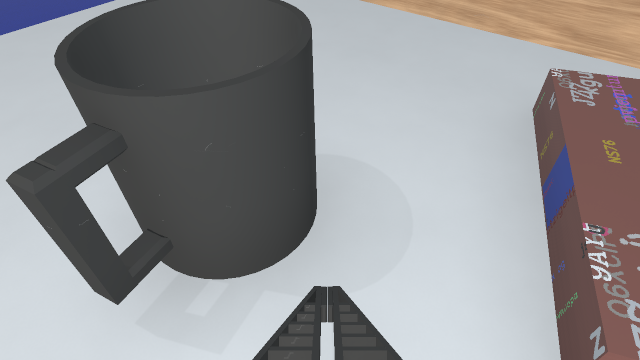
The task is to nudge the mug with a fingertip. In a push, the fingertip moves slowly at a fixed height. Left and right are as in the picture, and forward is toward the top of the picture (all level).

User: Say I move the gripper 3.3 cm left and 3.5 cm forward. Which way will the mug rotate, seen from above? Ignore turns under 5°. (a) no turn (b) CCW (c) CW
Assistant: a
